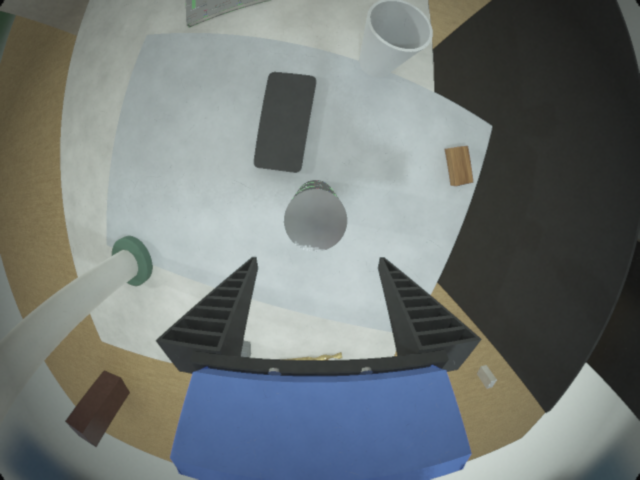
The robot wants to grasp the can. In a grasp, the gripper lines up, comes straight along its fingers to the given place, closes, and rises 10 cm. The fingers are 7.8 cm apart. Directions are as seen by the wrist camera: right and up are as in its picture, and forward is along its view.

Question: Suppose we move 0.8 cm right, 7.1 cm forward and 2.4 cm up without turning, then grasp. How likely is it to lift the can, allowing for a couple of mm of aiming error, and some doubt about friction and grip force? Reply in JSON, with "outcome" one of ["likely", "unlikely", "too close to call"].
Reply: {"outcome": "too close to call"}
